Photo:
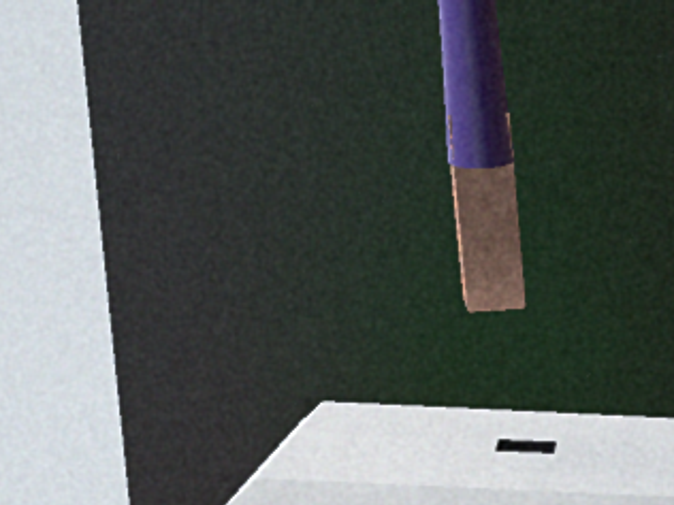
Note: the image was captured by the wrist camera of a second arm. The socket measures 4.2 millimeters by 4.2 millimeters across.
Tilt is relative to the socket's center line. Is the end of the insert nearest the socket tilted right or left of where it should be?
right
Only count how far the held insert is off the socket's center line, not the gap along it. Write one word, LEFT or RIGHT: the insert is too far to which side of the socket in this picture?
LEFT
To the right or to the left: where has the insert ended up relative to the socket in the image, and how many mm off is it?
To the left, 2.2 mm
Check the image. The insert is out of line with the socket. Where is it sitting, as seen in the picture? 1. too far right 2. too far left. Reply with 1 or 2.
2
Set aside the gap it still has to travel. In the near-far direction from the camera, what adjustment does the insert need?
Move it farther from the camera.
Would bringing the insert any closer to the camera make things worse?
Yes
